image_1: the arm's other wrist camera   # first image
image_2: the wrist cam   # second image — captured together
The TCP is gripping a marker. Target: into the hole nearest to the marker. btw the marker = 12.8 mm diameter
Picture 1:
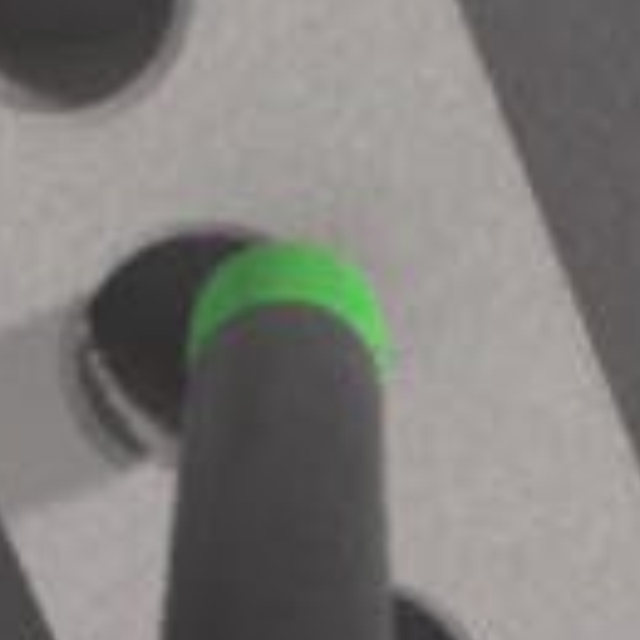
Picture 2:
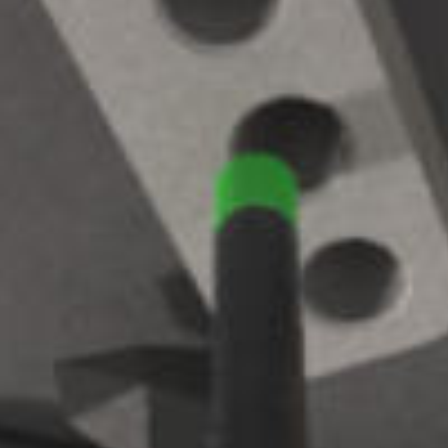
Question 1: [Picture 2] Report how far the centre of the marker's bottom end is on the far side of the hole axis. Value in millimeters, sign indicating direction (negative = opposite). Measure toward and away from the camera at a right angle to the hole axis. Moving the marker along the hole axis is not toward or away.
+3.5
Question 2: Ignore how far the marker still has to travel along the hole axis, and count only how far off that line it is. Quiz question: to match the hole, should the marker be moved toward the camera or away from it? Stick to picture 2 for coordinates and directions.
Toward it
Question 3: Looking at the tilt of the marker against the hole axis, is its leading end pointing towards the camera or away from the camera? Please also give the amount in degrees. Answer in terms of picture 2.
away, 1°
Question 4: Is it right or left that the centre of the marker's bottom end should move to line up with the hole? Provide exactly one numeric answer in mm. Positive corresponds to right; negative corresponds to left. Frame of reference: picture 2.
+5.7
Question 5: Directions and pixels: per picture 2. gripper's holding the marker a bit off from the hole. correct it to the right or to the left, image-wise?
to the right
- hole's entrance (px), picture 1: (203, 360)
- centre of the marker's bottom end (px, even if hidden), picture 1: (286, 327)
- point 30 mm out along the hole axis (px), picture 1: (197, 501)
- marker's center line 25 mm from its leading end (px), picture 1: (282, 446)
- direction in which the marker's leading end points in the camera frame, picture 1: [0.02, -0.37, 0.93]
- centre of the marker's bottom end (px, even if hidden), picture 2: (255, 186)
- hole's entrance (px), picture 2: (292, 151)
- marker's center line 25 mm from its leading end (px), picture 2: (257, 285)
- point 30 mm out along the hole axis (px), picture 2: (294, 271)
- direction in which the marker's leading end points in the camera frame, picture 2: [-0.02, -0.76, 0.65]
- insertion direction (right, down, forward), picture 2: [0.00, -0.76, 0.65]
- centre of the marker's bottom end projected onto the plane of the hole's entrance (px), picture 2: (255, 171)
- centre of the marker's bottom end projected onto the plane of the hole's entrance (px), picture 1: (286, 311)
